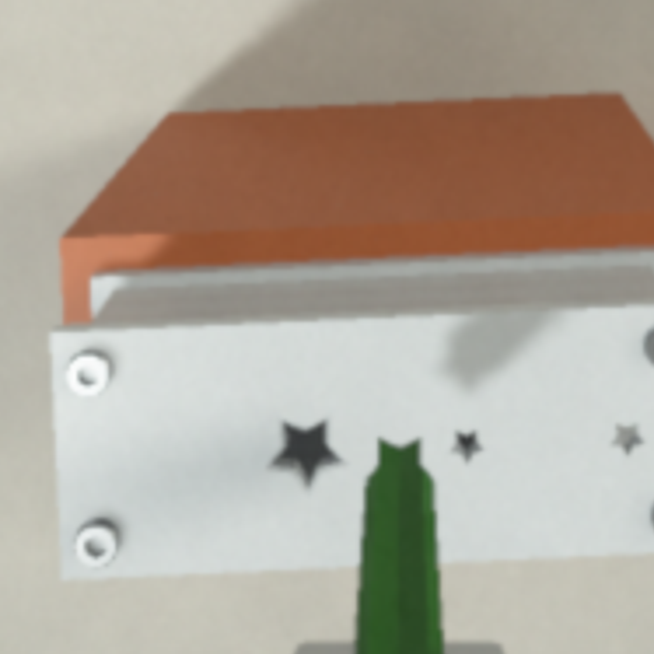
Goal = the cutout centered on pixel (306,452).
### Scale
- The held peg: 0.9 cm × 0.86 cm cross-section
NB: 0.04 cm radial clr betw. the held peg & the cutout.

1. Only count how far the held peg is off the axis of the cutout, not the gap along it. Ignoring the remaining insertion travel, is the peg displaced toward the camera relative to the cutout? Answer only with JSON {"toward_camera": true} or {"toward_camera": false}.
{"toward_camera": true}
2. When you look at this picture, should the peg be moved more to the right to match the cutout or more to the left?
left
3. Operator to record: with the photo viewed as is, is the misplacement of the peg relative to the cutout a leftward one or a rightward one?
Rightward
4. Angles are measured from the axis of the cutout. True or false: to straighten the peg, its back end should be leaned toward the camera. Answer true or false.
false
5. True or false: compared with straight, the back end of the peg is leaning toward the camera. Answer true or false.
true
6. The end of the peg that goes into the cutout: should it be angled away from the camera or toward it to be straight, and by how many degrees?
Toward the camera, 6°
